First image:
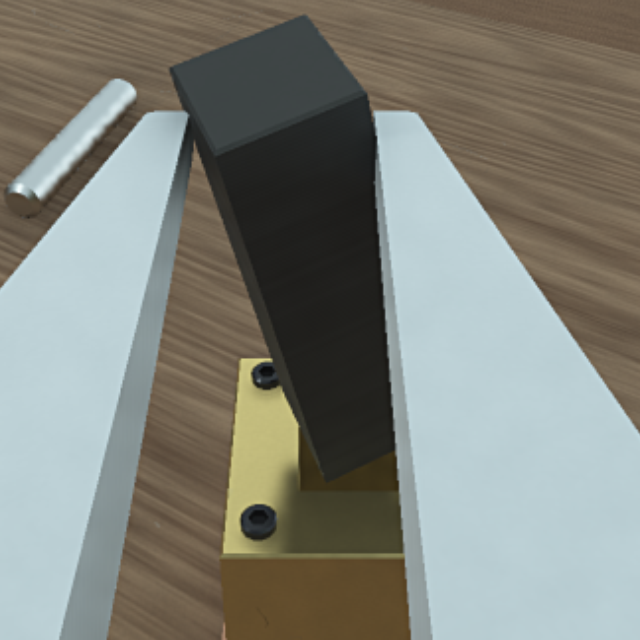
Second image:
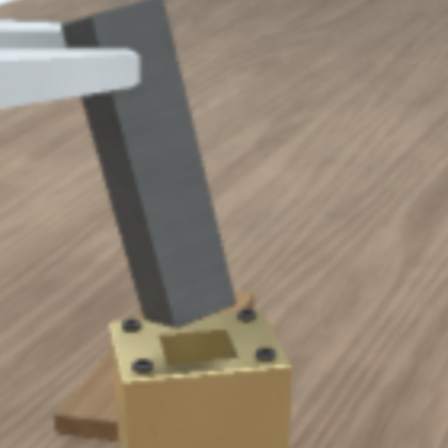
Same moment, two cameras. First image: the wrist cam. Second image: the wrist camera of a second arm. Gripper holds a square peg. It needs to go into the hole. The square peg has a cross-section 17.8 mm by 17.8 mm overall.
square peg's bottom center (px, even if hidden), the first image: (356, 414)
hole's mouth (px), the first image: (354, 446)
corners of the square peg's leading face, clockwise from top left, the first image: (288, 396), (381, 353), (428, 433), (328, 481)
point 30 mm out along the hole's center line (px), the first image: (358, 304)
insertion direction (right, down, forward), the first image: [0.00, 0.85, 0.52]
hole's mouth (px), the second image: (197, 346)
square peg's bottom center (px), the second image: (190, 313)
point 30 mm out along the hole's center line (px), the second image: (193, 229)
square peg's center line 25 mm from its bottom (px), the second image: (163, 212)
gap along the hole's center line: 9.0 mm
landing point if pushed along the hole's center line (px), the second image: (191, 347)
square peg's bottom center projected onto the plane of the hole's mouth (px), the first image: (355, 454)
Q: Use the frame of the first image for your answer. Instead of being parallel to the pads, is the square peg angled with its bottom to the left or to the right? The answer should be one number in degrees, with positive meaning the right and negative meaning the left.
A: 10.2
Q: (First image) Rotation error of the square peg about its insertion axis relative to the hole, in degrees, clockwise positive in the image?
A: -21.6
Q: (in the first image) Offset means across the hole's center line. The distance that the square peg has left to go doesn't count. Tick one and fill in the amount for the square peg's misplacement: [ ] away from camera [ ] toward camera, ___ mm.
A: Toward camera, 1.6 mm
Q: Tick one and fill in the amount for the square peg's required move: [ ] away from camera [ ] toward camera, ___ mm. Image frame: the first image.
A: Away from camera, 1.6 mm
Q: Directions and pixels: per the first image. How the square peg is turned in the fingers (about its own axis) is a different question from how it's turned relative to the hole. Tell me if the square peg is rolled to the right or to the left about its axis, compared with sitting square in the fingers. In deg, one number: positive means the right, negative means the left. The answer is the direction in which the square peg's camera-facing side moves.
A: 22.6
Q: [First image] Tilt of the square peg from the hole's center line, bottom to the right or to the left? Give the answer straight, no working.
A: right
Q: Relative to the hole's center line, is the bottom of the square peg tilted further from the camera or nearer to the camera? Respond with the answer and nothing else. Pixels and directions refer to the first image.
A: further
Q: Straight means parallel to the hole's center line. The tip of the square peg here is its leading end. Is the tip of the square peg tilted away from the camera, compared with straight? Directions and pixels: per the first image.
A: Yes
